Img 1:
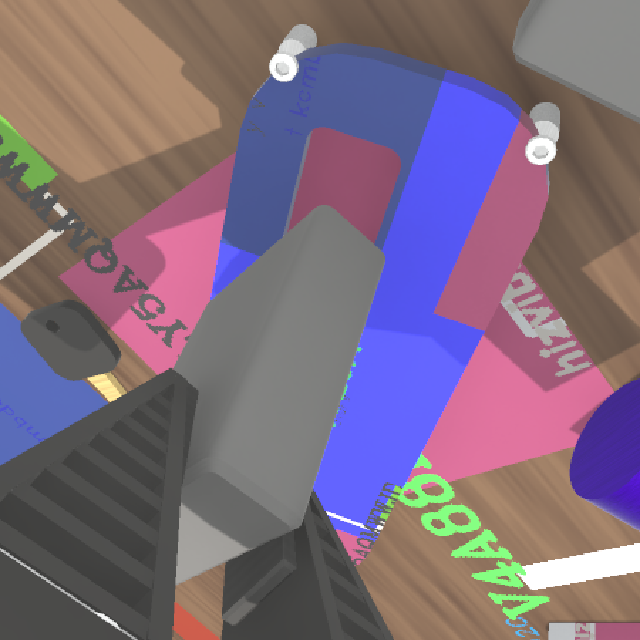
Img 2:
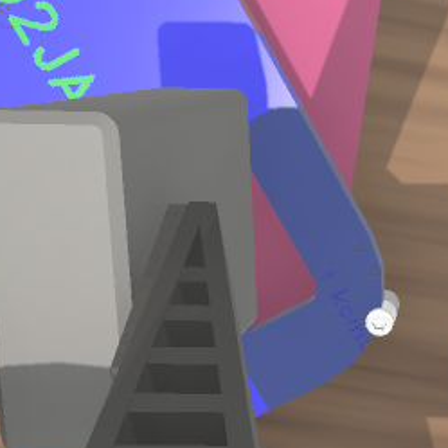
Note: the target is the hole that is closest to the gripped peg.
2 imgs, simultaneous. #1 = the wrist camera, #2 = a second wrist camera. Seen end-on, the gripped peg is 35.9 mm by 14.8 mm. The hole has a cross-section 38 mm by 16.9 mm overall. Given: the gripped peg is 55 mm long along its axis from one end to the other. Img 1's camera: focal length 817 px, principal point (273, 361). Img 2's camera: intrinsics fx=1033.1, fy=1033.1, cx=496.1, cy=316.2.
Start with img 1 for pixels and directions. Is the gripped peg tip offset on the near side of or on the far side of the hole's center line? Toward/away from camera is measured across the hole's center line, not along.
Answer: far side
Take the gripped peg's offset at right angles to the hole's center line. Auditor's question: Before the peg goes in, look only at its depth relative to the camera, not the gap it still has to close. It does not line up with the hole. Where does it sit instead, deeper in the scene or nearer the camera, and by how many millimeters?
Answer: Deeper in the scene, 3.7 mm
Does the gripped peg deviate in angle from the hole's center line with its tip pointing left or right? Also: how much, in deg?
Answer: left, 1°
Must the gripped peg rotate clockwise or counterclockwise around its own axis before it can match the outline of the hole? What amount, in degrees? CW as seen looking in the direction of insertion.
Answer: counterclockwise, 28°
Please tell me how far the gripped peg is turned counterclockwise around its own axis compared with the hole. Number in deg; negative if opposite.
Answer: -28
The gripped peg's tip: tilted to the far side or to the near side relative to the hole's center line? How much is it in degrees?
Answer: near side, 2°
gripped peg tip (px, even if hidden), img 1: (291, 281)
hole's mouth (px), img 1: (331, 227)
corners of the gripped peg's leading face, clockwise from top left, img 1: (212, 304), (326, 205), (382, 254), (262, 344)
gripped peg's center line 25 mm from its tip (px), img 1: (248, 379)
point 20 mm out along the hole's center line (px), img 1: (303, 291)
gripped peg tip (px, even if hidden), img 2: (205, 208)
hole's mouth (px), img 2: (222, 220)
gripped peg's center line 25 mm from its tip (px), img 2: (151, 239)
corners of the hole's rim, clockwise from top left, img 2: (115, 140), (205, 92), (323, 295), (237, 339)
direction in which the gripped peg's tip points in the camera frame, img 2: [0.00, -0.26, 0.97]
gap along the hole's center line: 14.3 mm
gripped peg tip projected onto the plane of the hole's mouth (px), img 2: (227, 193)
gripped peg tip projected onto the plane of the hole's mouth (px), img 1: (312, 236)
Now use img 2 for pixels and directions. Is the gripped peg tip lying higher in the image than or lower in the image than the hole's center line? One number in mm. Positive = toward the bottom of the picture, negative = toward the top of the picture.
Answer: -4.4
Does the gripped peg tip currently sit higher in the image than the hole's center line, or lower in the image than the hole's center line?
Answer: higher
